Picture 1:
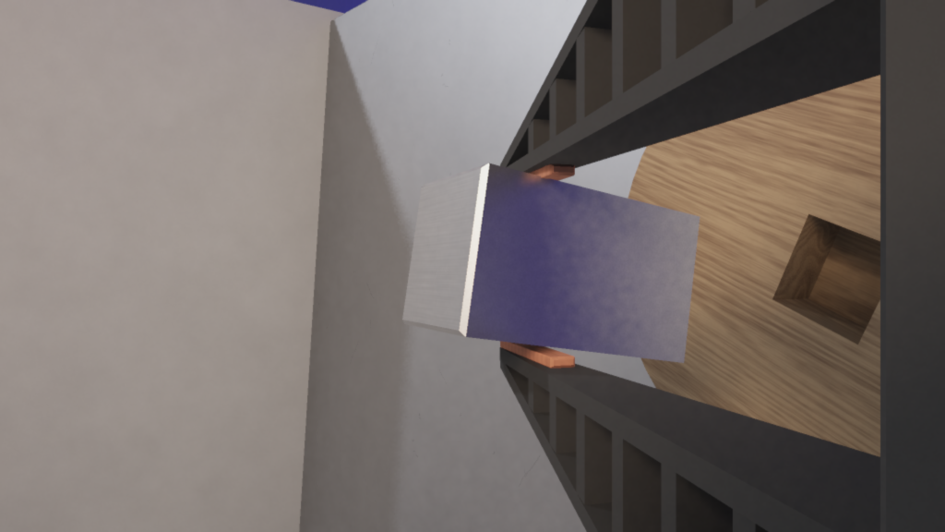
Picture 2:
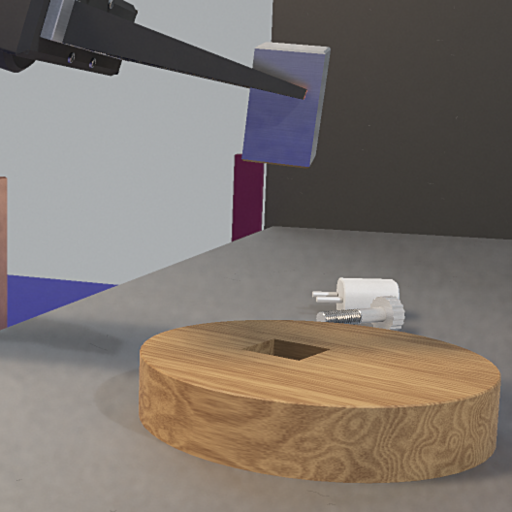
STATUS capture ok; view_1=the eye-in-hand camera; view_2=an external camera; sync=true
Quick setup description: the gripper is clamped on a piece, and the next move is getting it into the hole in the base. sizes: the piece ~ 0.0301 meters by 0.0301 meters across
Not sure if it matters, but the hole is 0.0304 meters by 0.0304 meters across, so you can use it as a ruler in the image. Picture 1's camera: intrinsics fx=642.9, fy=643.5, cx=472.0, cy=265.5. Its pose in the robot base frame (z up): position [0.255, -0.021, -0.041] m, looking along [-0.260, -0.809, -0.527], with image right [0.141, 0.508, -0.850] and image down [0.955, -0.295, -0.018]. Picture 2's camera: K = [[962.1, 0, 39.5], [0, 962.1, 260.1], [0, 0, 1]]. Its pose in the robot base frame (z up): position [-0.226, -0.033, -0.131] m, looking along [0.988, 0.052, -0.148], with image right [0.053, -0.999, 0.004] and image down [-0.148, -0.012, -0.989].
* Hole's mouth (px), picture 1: (832, 277)
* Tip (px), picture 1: (645, 288)
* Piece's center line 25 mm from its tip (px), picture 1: (552, 271)
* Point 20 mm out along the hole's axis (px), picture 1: (794, 276)
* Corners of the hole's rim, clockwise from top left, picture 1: (808, 213), (904, 250), (858, 344), (772, 299)
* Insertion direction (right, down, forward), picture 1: [0.85, 0.02, 0.53]
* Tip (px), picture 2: (279, 159)
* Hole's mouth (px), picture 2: (286, 349)
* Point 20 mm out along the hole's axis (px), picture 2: (287, 307)
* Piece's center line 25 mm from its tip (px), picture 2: (286, 105)
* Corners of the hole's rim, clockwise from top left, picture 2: (240, 349), (274, 338), (331, 349), (298, 360)
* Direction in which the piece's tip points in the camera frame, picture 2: [-0.05, 0.95, 0.31]
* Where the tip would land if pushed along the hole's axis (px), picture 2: (271, 346)
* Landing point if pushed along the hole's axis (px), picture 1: (856, 288)
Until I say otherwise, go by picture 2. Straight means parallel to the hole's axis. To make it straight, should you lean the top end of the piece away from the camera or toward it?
away
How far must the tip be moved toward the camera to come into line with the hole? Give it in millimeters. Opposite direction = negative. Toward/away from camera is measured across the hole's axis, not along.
3.9
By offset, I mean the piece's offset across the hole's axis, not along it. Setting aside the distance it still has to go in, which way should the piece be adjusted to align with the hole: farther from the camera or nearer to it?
Nearer
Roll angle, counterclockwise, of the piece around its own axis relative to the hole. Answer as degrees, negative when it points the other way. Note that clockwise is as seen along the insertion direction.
23.8
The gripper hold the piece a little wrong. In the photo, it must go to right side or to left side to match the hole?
Right side
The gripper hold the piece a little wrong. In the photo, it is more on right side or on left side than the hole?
Left side
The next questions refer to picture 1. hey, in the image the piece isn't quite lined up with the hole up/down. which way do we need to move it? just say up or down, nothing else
up
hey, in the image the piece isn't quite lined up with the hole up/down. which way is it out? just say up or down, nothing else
down
